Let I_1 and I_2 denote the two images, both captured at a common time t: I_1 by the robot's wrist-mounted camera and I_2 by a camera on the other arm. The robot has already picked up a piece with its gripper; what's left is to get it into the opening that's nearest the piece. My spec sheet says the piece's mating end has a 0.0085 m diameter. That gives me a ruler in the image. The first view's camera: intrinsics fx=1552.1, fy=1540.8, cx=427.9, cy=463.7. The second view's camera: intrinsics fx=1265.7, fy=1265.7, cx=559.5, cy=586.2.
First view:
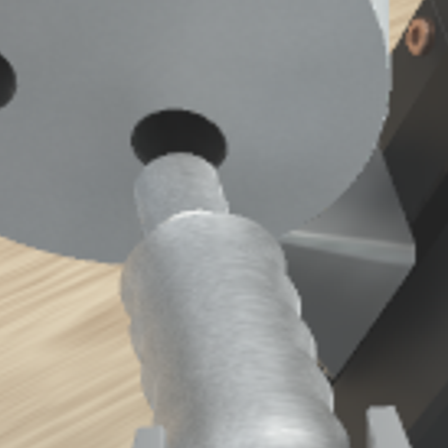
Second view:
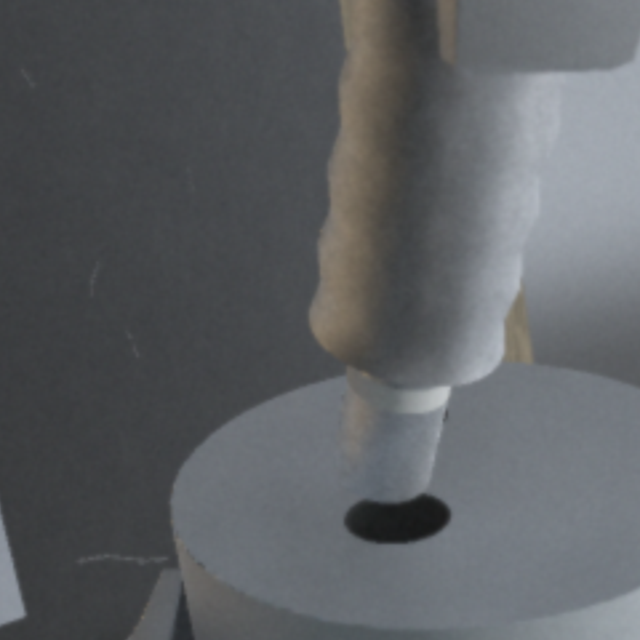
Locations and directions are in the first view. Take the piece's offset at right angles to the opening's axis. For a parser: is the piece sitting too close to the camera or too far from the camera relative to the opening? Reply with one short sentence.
It is too far from the camera.
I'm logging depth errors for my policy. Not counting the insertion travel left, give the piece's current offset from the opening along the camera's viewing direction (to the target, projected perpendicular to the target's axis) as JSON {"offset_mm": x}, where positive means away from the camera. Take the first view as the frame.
{"offset_mm": 1.2}
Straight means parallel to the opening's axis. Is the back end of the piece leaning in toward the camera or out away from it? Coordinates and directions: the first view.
toward
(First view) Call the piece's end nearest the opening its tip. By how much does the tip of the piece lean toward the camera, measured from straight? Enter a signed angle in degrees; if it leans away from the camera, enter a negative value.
-10°
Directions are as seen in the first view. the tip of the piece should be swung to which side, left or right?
right
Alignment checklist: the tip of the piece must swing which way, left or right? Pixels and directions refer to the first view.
right
